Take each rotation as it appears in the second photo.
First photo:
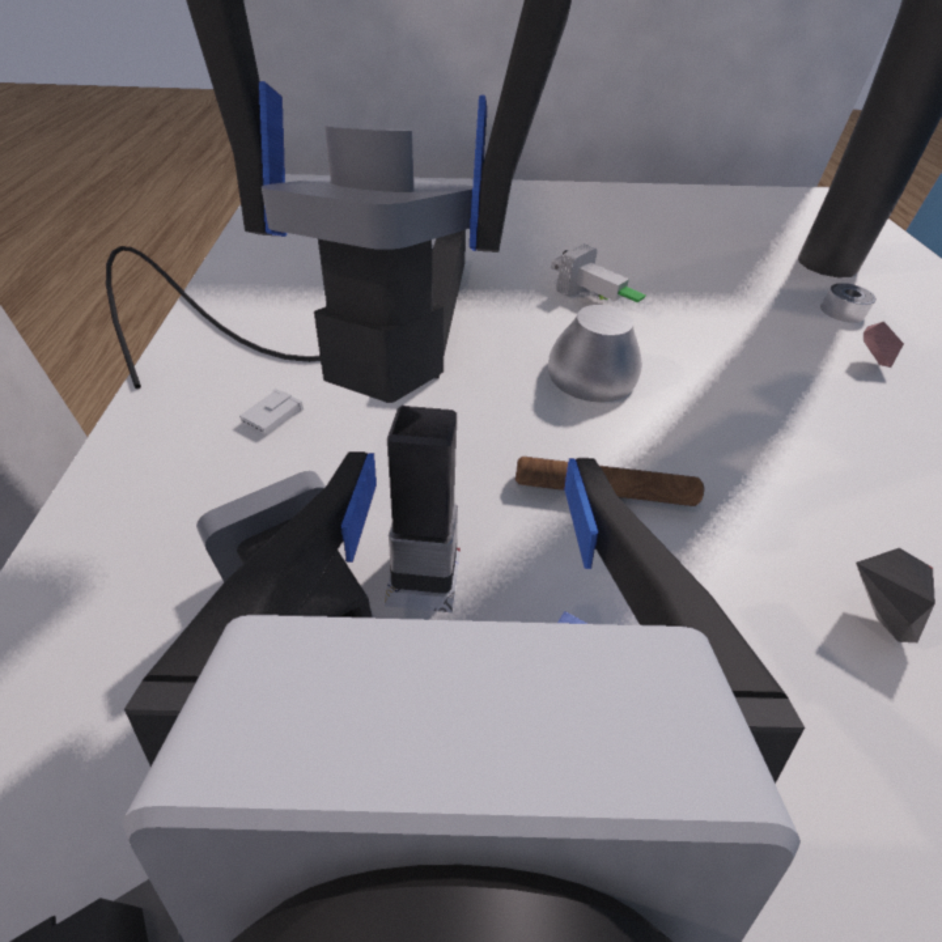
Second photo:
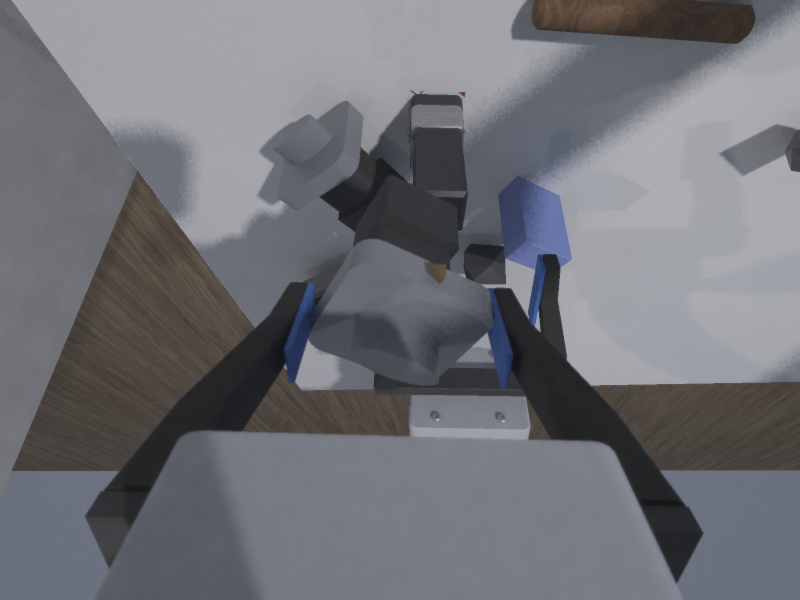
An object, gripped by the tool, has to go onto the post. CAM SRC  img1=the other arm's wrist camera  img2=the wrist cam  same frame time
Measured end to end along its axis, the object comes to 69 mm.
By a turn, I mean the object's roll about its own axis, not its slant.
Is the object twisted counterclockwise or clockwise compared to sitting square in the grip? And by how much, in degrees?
28° clockwise
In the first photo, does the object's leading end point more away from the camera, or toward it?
away
